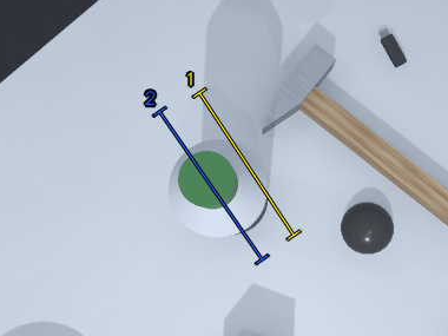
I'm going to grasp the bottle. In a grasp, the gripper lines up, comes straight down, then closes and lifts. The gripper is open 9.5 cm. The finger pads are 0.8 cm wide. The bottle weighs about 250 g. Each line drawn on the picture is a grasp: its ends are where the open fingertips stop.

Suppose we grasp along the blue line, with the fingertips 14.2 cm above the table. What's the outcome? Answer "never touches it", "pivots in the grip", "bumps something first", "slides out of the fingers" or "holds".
holds
